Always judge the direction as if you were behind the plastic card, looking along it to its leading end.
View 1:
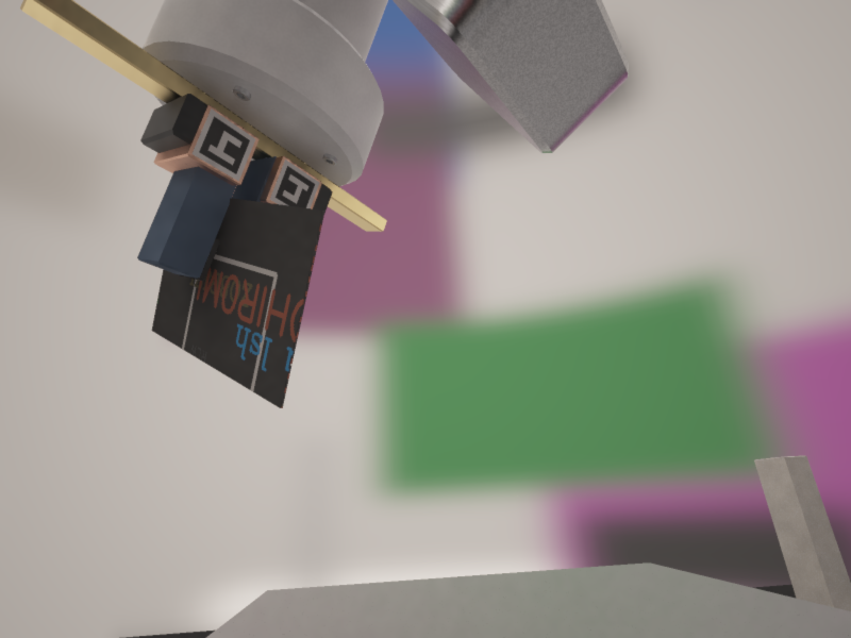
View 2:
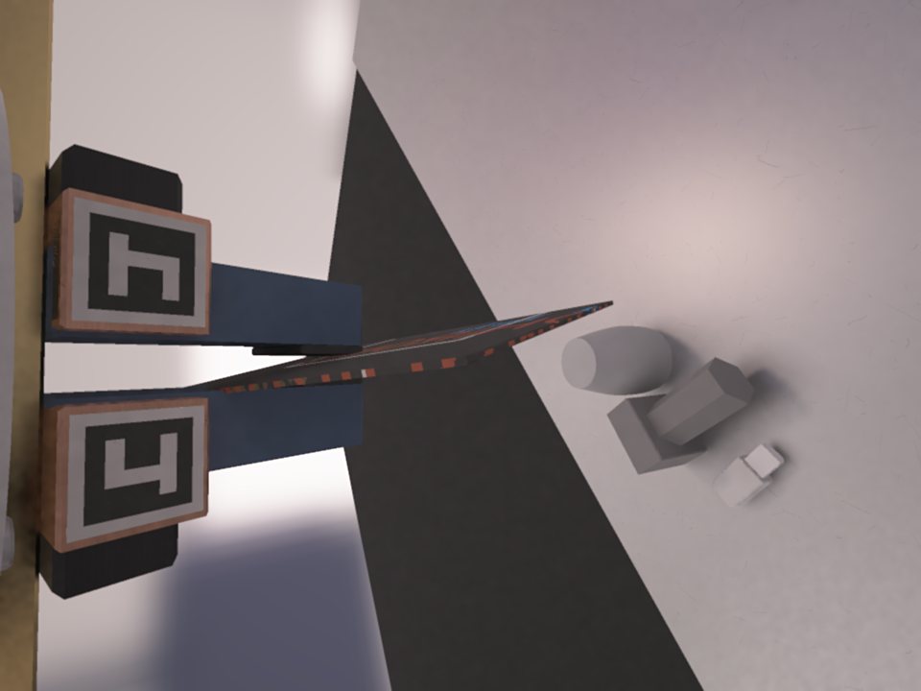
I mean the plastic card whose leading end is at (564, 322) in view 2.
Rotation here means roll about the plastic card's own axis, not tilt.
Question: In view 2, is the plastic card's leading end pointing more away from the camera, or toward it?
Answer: toward

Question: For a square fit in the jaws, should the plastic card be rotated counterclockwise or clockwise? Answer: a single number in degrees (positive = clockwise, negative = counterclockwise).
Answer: -12.3
